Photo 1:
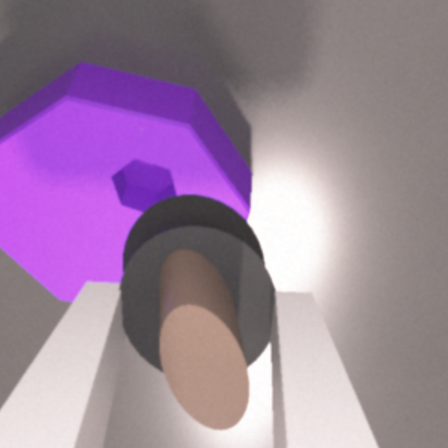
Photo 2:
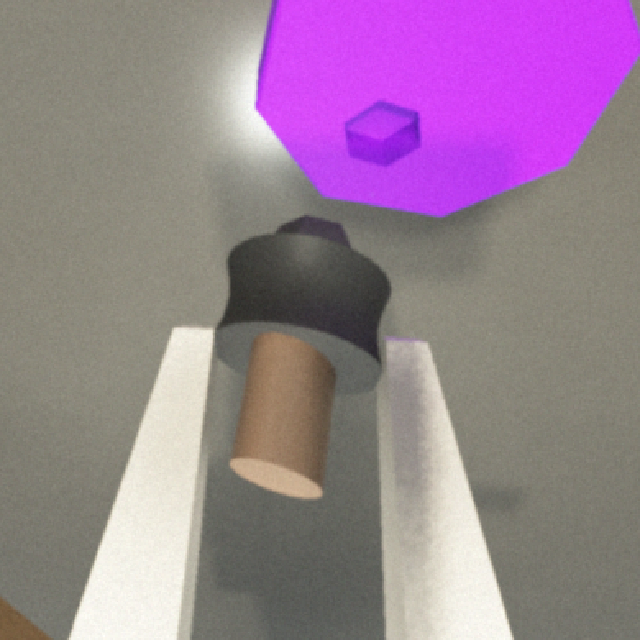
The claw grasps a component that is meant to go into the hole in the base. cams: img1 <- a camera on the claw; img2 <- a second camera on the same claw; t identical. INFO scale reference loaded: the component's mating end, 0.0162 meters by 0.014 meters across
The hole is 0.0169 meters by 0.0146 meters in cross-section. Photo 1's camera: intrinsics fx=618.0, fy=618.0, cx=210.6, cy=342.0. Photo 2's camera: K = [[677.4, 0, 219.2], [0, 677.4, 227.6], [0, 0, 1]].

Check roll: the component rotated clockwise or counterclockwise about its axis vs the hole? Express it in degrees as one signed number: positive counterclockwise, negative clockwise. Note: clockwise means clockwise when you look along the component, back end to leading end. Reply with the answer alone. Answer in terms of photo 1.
6
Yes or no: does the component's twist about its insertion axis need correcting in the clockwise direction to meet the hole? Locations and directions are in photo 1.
Yes
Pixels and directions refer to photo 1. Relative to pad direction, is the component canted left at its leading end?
Yes
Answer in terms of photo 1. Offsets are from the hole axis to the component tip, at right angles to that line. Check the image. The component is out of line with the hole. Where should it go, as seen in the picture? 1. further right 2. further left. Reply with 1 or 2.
2
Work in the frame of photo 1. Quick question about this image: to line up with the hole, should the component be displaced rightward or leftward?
It should be displaced leftward.
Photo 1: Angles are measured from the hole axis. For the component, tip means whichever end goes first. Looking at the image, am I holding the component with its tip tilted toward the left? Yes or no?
Yes
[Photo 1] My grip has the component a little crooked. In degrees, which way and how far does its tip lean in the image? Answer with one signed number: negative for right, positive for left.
5°
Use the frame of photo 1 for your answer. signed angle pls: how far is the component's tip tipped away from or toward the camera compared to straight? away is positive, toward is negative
+18°
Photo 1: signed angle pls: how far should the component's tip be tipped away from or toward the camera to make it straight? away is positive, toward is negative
-18°
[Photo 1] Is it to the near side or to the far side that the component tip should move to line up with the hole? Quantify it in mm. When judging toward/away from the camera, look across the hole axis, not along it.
6 mm to the far side
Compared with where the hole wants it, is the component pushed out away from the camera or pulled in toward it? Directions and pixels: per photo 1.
Pulled in
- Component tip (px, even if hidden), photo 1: [192, 251]
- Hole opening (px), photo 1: [144, 188]
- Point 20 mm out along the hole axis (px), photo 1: [132, 242]
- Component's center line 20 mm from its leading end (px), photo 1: [198, 298]
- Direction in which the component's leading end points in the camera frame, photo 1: [-0.07, -0.55, 0.83]
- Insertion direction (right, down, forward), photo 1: [0.07, -0.76, 0.64]
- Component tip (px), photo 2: [315, 233]
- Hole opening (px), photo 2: [382, 134]
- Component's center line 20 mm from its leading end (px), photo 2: [299, 337]
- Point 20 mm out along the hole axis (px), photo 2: [393, 199]
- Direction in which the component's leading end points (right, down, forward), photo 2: [0.20, -0.85, 0.48]
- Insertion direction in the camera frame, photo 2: [0.08, -0.68, 0.72]
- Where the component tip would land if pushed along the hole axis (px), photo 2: [312, 148]
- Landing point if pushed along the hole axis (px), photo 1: [202, 178]
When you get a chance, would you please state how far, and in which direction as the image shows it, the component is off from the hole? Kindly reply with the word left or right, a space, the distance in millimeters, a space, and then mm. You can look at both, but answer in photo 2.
left 14 mm
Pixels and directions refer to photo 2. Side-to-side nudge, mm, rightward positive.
14 mm
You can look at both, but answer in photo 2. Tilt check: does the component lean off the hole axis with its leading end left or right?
Right
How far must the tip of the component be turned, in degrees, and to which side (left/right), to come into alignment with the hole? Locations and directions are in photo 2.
10 degrees, left
